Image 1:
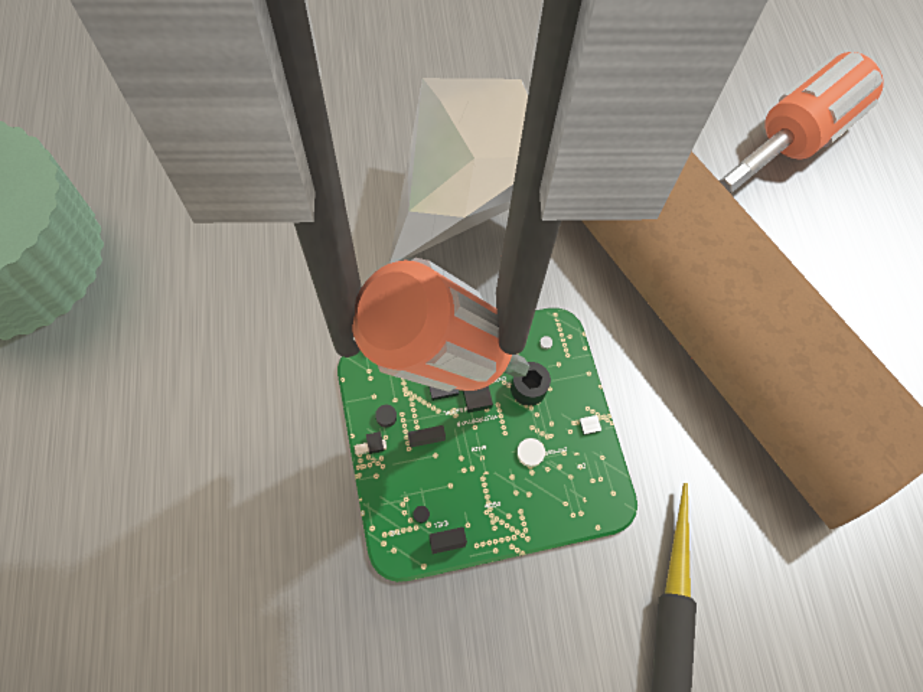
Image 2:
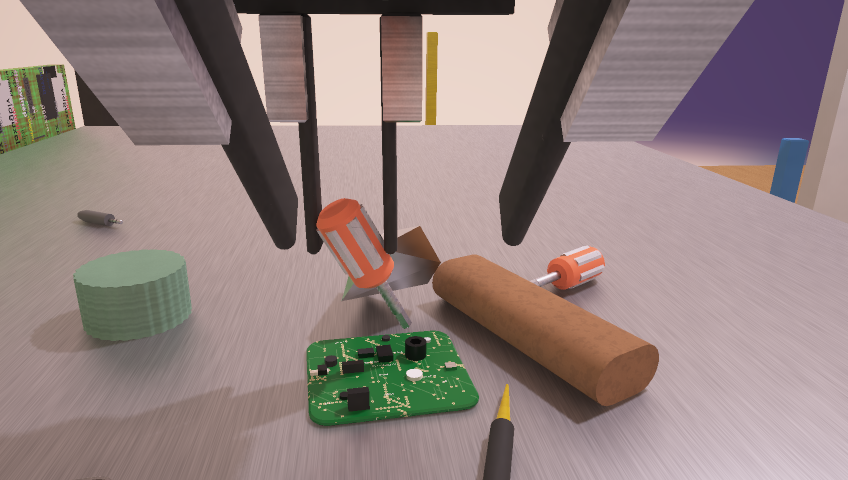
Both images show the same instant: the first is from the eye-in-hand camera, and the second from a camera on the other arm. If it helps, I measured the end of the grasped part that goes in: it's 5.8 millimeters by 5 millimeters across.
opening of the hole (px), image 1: (532,379)
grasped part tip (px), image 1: (520,367)
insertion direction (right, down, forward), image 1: [-0.04, 0.40, 0.92]
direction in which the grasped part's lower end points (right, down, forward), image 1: [0.40, 0.17, 0.90]
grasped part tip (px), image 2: (407,325)
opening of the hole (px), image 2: (415,341)
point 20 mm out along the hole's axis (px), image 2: (416,305)
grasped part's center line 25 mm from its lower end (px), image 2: (384,288)
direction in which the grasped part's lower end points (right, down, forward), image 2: [0.42, 0.77, 0.48]
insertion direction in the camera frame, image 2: [-0.01, 0.94, 0.33]
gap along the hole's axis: 9.0 mm
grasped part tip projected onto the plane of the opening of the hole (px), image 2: (406,341)
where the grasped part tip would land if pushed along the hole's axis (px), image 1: (516,379)
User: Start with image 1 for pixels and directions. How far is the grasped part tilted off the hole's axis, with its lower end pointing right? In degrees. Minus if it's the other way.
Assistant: 20
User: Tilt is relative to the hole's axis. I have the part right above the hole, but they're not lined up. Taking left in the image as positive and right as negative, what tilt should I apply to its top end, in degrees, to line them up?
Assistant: -20°
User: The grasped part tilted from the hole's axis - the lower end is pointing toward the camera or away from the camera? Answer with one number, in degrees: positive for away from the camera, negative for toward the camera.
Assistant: 21
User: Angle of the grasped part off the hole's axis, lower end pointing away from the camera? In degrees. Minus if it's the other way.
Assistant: 21
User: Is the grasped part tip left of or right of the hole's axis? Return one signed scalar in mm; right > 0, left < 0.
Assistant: -4.1
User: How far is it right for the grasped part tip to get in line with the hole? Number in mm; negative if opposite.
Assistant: 4.1
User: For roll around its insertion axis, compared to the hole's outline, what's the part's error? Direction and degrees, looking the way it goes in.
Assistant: Clockwise 11°
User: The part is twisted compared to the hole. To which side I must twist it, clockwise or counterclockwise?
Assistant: Counterclockwise
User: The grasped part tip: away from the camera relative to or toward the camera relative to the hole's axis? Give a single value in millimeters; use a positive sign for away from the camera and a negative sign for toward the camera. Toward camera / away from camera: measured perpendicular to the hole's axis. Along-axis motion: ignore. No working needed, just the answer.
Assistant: -1.6
